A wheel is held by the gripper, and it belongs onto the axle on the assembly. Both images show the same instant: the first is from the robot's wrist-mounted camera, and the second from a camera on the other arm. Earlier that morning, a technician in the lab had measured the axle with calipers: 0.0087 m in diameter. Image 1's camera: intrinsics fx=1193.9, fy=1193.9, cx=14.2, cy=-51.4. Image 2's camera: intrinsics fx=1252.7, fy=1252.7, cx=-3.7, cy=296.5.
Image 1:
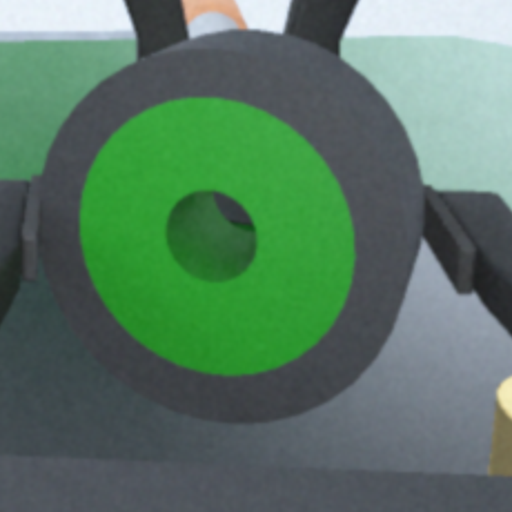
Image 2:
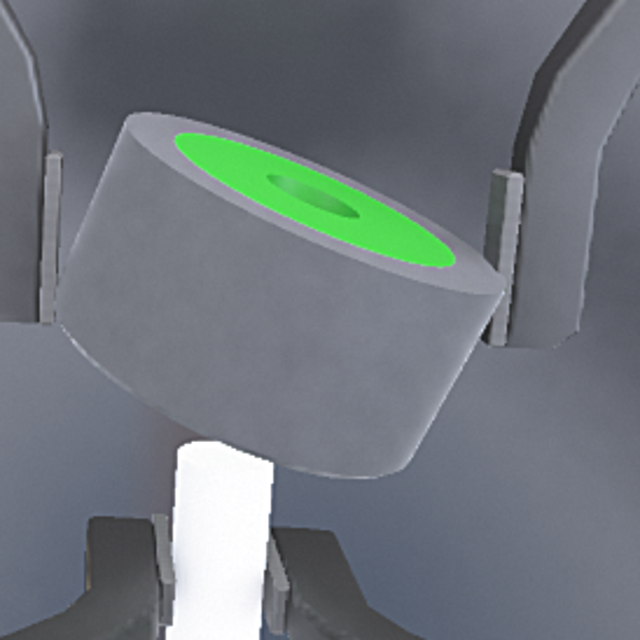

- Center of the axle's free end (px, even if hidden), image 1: [246, 138]
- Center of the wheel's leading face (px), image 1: [252, 191]
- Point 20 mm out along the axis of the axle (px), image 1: [270, 209]
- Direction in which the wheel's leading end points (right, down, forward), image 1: [0.40, -0.04, 0.92]
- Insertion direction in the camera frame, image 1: [0.07, -0.19, 0.98]
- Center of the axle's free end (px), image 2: [225, 455]
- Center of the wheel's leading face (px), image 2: [227, 371]
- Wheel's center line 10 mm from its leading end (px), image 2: [272, 278]
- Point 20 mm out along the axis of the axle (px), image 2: [241, 242]
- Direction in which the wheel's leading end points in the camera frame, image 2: [-0.35, 0.87, 0.34]
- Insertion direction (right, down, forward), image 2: [-0.03, 0.98, 0.20]
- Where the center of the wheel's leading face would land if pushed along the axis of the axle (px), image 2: [222, 444]
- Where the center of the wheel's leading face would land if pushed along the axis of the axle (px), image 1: [244, 168]
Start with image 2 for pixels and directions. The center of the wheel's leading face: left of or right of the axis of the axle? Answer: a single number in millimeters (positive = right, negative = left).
0
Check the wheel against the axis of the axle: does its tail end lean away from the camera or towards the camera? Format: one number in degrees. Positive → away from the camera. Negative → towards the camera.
-6
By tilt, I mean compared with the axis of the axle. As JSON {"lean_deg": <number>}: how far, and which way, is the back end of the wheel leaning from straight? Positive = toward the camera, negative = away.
{"lean_deg": 6}
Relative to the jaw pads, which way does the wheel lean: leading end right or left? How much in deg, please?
19° left
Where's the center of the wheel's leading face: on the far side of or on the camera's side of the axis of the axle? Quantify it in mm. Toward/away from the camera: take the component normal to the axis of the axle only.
3 mm to the far side
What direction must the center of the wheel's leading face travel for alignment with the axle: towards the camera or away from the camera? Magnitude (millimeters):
3 mm towards
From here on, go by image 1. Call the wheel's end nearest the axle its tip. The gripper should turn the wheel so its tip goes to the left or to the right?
So the tip goes to the left.
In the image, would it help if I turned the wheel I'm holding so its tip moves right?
No
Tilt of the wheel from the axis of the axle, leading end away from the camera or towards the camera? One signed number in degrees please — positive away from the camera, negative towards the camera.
+14
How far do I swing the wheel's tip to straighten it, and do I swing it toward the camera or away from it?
14°, toward the camera
